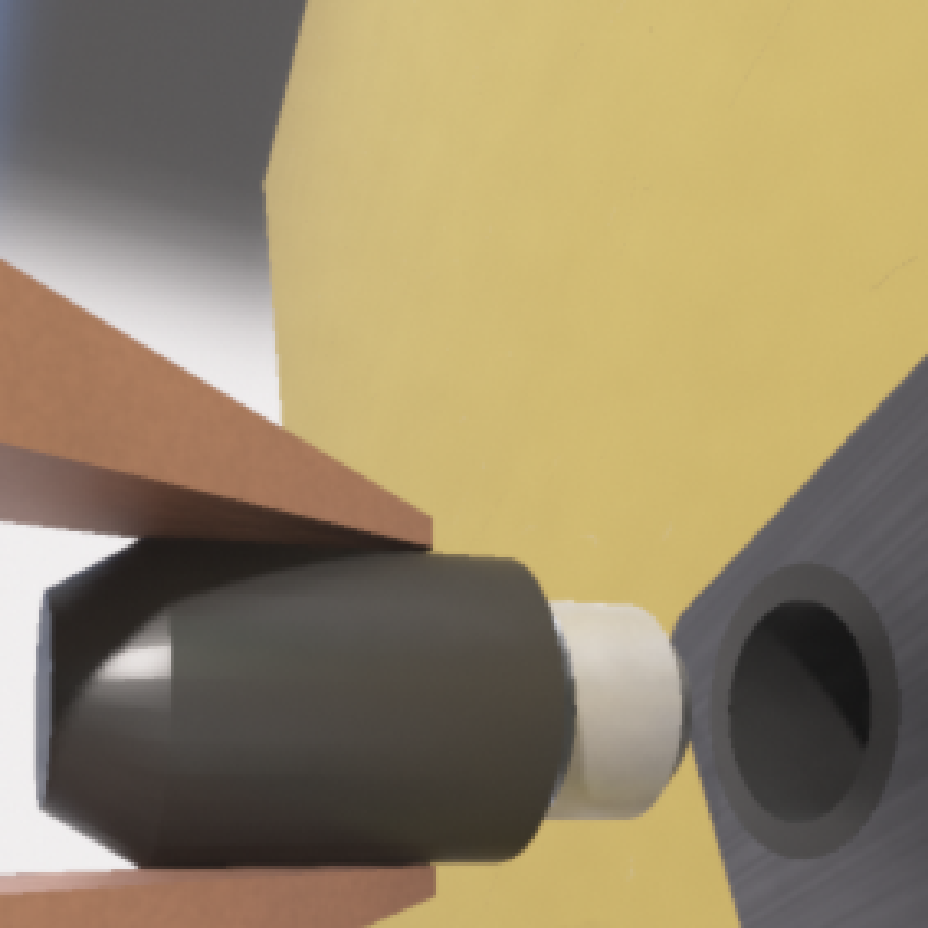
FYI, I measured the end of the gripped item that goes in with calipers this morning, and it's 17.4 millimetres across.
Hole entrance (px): (794, 710)
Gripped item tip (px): (651, 713)
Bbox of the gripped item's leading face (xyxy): [614, 639, 692, 787]
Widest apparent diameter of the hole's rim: 223 px
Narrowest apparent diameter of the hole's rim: 141 px
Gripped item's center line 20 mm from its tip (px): (422, 708)
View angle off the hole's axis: 53°
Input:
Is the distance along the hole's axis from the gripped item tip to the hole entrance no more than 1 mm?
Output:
No
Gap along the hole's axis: 9.3 mm
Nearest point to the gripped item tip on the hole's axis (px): (692, 708)
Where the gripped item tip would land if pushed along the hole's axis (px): (748, 715)
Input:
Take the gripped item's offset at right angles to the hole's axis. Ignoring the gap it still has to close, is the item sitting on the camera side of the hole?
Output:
No
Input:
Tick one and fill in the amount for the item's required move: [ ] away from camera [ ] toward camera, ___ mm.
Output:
Toward camera, 6.1 mm
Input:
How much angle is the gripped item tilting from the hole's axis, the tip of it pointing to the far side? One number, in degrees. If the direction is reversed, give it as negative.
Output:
0
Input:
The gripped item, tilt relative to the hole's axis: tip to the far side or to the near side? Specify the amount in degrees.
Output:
0°
